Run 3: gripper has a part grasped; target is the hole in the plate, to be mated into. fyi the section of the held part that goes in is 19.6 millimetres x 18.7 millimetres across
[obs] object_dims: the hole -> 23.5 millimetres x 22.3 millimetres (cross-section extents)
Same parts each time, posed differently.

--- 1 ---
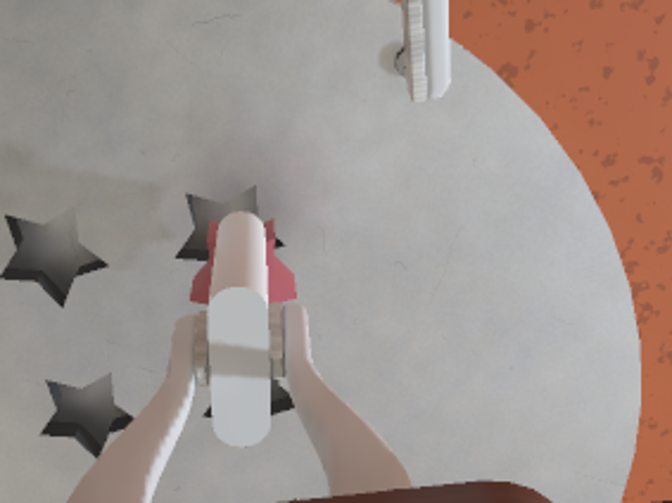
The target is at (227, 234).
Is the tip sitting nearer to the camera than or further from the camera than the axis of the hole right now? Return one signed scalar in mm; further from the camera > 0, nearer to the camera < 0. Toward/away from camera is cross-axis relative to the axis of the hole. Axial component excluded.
0.4

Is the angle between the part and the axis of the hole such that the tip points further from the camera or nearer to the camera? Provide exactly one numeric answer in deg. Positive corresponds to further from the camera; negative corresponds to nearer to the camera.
4

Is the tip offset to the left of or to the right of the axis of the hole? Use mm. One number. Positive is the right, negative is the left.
3.4

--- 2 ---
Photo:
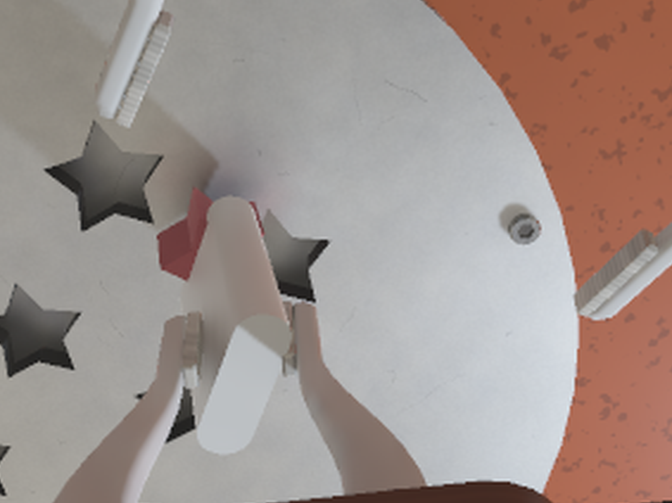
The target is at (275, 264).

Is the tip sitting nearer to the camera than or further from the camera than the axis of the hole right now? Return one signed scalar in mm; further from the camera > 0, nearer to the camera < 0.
-9.4

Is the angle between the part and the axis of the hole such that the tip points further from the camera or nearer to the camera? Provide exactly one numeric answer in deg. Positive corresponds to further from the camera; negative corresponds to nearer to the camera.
-2

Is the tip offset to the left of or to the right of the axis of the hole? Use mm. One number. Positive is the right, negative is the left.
-12.9

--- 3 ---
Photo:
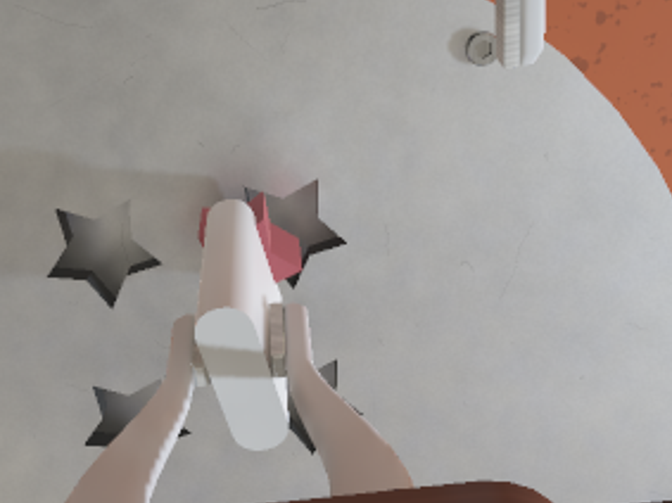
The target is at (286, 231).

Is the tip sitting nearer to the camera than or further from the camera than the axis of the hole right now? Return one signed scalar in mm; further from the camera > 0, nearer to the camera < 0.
-0.1

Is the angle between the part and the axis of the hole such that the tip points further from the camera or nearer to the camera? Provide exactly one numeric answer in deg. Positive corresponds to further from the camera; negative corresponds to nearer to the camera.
-7

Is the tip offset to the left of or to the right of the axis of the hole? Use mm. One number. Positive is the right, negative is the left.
-8.0

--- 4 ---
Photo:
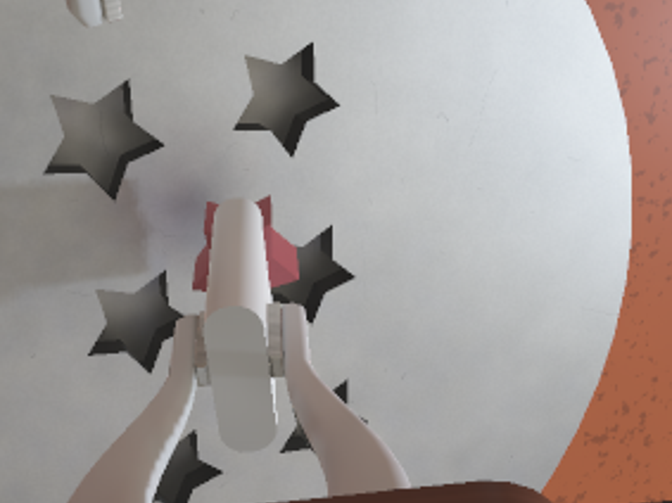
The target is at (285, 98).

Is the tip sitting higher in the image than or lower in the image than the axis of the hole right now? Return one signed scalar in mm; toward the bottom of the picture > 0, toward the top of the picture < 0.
23.7

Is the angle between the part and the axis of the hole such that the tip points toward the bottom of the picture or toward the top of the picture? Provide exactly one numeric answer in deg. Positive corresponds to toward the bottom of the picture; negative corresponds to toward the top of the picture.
-4

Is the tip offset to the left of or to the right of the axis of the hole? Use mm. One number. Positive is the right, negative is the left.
-12.6

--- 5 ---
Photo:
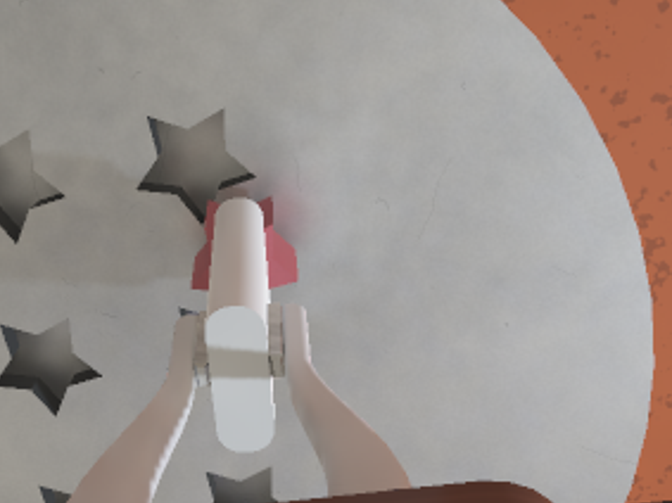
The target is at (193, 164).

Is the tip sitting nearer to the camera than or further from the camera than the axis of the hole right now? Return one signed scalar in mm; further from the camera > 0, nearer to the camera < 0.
9.8

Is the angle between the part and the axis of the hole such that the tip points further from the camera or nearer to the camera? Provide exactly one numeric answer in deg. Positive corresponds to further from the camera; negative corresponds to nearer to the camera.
-5

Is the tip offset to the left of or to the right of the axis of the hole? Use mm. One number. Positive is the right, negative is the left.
13.5

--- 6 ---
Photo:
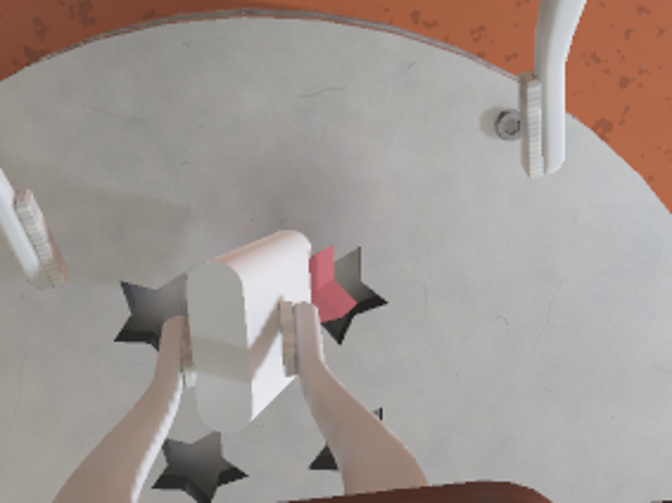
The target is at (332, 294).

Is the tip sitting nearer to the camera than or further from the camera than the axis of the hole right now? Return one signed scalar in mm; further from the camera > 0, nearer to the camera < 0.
-8.1

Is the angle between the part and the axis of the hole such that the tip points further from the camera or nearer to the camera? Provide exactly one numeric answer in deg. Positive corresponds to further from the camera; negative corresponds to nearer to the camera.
13

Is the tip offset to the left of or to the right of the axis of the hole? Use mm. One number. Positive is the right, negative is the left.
-5.0

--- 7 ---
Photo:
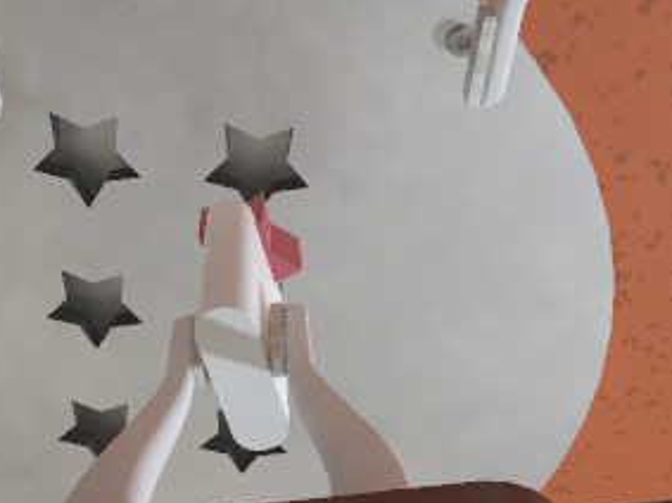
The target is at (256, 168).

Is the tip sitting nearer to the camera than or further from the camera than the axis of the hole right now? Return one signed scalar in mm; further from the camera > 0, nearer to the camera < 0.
1.9

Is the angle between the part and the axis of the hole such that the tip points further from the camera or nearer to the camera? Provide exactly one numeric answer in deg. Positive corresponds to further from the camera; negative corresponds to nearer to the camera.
5

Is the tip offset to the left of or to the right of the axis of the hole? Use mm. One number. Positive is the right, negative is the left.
-1.0

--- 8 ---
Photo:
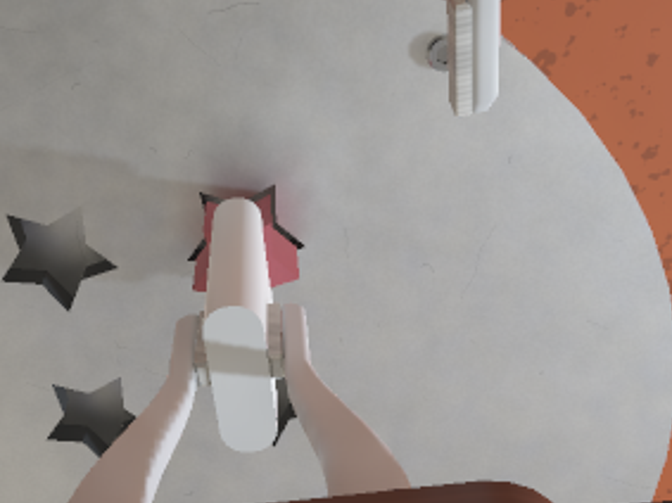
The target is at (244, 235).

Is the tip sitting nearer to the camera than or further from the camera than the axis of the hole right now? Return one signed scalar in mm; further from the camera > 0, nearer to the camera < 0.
0.0

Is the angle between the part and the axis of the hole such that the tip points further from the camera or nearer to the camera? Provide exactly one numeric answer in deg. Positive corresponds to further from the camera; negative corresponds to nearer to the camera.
0

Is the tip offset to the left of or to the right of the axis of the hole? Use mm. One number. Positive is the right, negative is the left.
0.0
